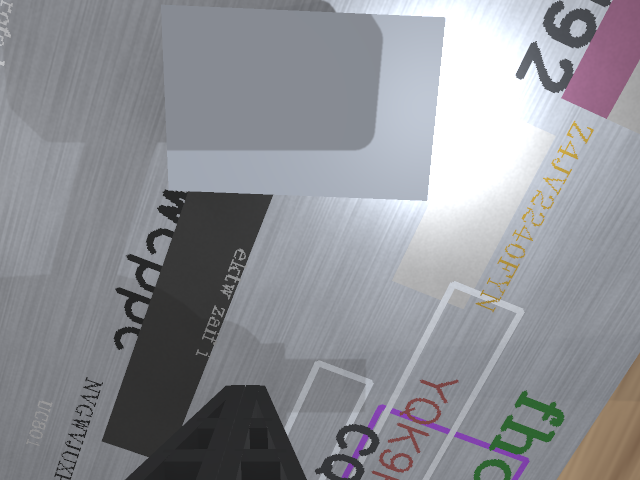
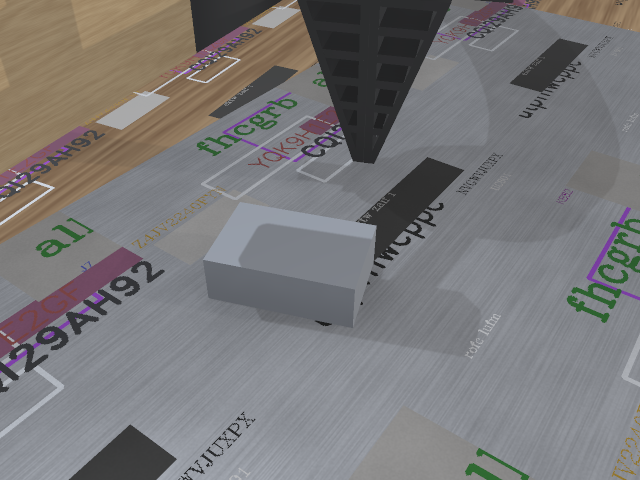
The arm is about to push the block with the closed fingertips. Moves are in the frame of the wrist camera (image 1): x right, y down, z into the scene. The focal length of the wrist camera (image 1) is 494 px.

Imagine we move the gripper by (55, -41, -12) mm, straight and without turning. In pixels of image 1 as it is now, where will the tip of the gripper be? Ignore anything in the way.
(487, 236)

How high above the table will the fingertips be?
14 mm

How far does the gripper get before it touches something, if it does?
All the way

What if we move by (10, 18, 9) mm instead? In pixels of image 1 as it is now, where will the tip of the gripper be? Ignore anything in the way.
(290, 461)

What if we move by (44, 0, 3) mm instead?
(423, 400)
